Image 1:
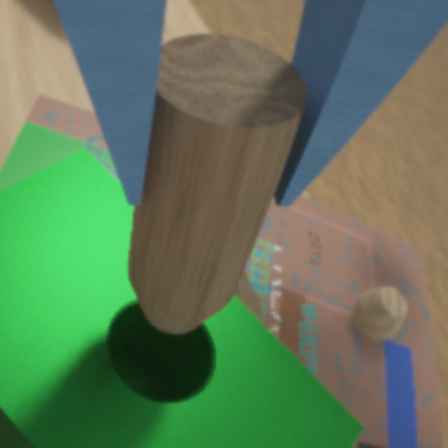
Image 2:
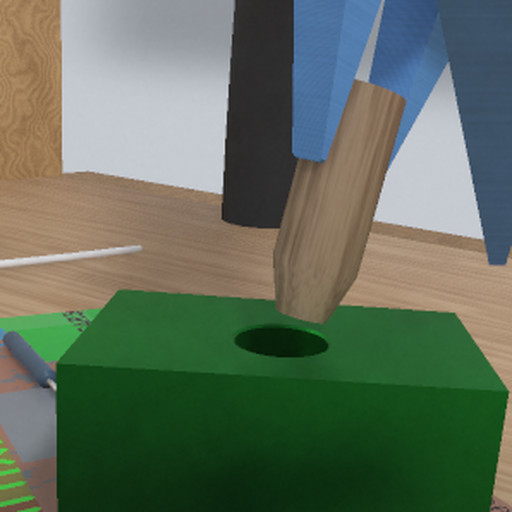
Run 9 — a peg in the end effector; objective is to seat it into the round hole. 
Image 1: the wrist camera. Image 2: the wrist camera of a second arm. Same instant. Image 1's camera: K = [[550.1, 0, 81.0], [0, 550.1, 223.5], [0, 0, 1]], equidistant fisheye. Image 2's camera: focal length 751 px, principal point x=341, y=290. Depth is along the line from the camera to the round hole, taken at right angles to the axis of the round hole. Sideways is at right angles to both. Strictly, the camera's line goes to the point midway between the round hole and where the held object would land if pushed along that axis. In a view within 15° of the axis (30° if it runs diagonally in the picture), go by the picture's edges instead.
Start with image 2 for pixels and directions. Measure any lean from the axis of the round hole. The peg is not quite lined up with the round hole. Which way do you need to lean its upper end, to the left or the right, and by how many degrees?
To the left, 11°
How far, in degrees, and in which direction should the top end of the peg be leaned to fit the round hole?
11° to the left
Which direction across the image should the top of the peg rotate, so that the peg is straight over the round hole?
Left
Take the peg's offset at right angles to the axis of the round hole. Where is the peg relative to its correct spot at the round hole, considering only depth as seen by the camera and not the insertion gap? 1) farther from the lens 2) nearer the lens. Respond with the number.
2
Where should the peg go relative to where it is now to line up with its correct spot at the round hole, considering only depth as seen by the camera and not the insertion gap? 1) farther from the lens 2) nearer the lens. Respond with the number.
1
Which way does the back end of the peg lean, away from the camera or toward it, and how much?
Away from the camera, 9 degrees.
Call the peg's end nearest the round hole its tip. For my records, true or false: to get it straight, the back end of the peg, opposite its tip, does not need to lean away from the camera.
True
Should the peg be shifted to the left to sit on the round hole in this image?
Yes
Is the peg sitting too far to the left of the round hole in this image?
No
